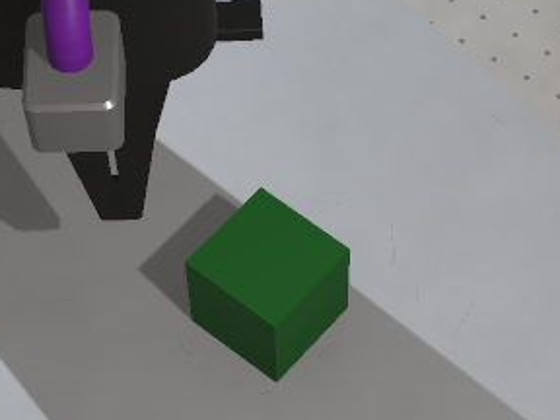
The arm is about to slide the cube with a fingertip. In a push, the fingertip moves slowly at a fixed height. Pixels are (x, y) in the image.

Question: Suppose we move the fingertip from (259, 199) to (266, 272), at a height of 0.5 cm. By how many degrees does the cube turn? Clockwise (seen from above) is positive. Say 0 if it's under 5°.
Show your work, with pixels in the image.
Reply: In the image, it goes mostly down.
The center of mass is at (268, 285). Projected to the push's height, it's at (269, 309).
The push's line passes through the center of mass.
Pushing down, through the center of mass, slides it with almost no turn.
Answer: 0
